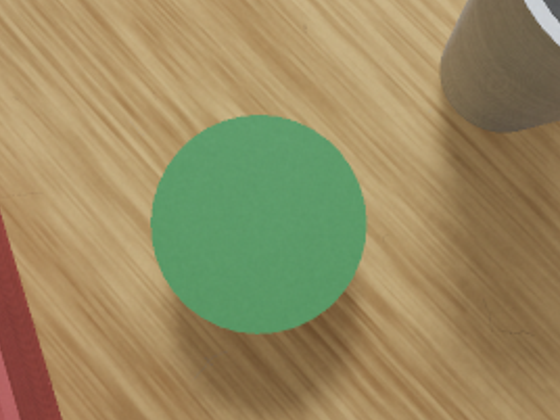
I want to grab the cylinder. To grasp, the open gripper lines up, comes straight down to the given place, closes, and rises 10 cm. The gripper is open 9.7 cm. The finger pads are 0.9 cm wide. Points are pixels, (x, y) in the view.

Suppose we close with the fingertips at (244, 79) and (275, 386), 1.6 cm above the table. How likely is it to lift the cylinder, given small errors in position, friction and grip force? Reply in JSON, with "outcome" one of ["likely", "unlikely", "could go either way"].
{"outcome": "likely"}
